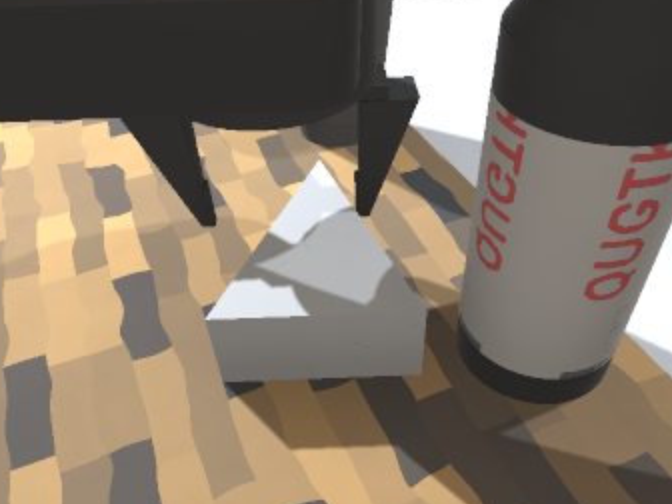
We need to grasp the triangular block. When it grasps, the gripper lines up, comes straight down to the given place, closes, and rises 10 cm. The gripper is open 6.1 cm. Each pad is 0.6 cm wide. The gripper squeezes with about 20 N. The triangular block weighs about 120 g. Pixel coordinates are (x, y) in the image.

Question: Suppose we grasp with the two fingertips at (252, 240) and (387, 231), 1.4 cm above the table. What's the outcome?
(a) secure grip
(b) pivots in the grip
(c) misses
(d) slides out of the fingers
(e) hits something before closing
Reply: a
